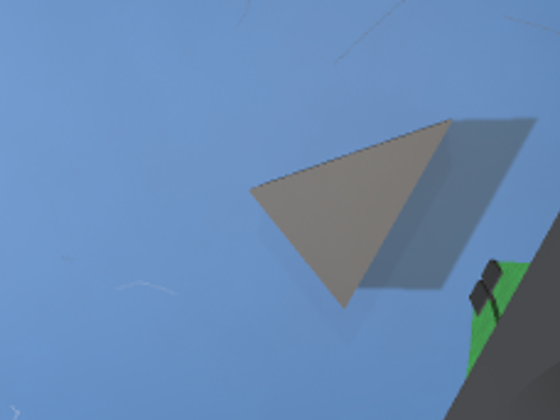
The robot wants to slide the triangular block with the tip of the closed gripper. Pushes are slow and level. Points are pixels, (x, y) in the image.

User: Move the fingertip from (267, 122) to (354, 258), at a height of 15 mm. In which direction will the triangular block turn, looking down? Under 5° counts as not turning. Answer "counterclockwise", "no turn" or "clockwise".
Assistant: counterclockwise

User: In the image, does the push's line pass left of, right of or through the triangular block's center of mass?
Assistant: Left of it

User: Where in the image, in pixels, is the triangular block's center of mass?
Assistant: (351, 200)
